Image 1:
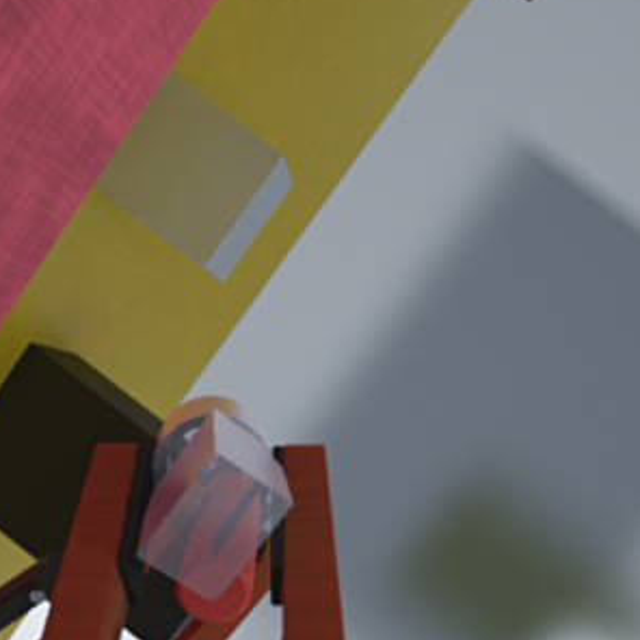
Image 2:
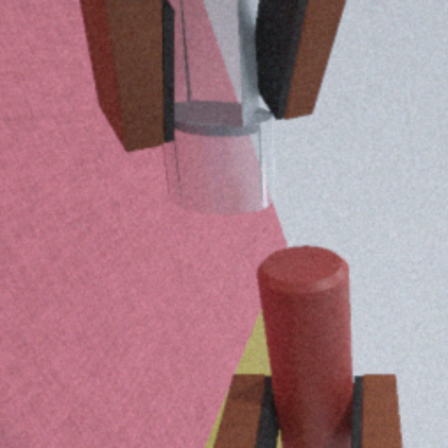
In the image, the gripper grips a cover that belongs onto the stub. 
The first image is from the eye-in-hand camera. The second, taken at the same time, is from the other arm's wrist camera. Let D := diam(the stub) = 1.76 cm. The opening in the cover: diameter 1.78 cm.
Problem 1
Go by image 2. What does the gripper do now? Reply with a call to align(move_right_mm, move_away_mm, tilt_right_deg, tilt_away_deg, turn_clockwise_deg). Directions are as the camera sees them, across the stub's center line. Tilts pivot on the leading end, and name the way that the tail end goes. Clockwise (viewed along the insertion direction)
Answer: align(14.1, -31.9, -5, -3, 0)
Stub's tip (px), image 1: (213, 592)
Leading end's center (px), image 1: (212, 448)
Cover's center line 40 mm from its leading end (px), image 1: (214, 518)
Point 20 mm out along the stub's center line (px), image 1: (204, 638)
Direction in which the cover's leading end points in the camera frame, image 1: [-0.10, -0.35, 0.93]
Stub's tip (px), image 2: (302, 263)
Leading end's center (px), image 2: (222, 197)
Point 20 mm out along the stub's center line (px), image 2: (292, 152)
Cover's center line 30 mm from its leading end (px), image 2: (210, 37)
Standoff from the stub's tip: 1.3 mm
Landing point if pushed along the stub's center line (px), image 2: (223, 203)
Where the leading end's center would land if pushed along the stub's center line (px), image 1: (213, 446)
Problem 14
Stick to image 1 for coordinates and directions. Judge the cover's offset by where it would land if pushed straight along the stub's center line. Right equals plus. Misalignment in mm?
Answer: -7.9 mm
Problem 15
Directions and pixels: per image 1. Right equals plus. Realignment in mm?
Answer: 7.9 mm
